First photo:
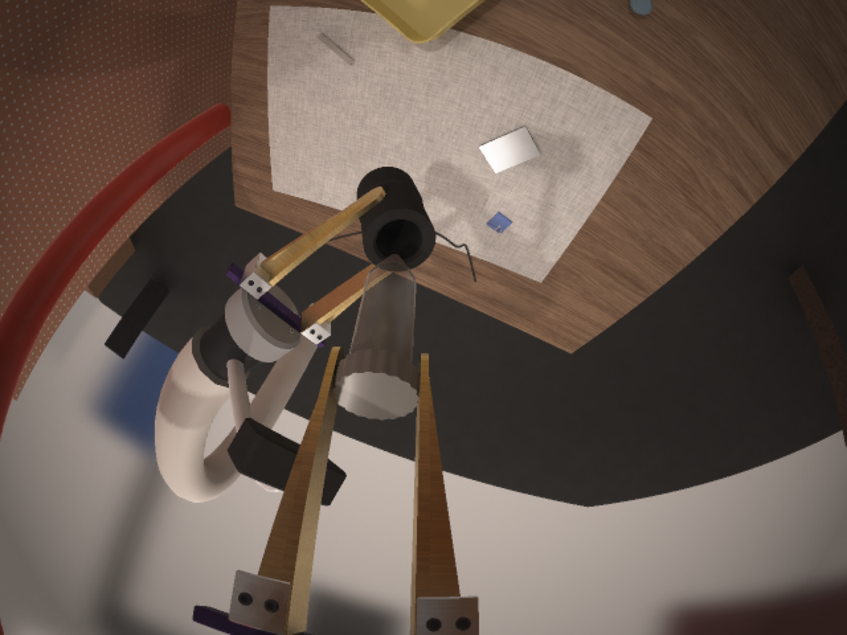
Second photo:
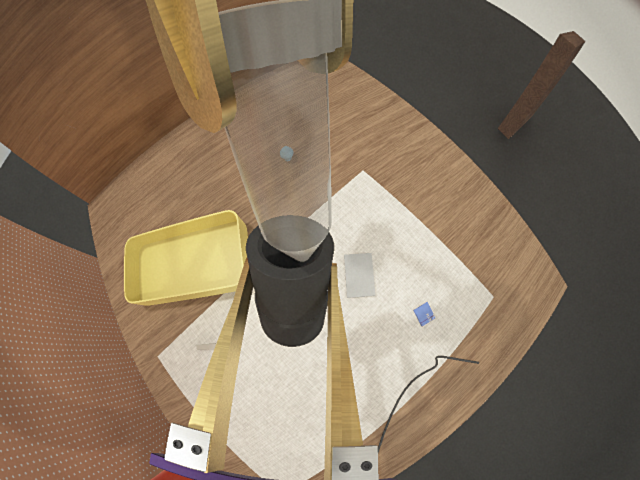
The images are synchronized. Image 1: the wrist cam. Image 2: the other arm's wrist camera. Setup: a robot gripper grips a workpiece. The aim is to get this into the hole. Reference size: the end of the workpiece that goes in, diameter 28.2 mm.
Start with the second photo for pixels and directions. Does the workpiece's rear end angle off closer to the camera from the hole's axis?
Yes
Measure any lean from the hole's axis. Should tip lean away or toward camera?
toward
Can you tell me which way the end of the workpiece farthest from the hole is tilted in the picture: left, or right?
Left
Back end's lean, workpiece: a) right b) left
b
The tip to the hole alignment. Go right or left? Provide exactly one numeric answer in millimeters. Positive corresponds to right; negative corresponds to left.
-6.0
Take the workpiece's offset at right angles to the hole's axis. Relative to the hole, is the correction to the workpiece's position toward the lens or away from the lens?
Away from the lens
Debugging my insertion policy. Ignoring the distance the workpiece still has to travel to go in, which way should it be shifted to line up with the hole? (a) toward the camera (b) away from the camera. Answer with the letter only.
b
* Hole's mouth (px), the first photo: (400, 242)
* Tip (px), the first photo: (394, 258)
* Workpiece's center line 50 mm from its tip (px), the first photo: (386, 313)
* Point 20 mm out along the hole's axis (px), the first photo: (405, 259)
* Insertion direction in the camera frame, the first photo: [-0.19, -0.67, 0.72]
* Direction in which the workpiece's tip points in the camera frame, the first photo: [0.02, -0.68, 0.73]
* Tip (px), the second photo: (302, 255)
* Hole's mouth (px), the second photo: (290, 243)
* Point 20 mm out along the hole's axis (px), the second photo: (289, 211)
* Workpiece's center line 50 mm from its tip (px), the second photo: (286, 172)
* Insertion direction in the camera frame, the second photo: [-0.07, 0.70, 0.71]
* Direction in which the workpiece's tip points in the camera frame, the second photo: [0.05, 0.57, 0.82]
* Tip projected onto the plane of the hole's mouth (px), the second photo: (302, 257)
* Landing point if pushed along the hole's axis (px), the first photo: (394, 257)
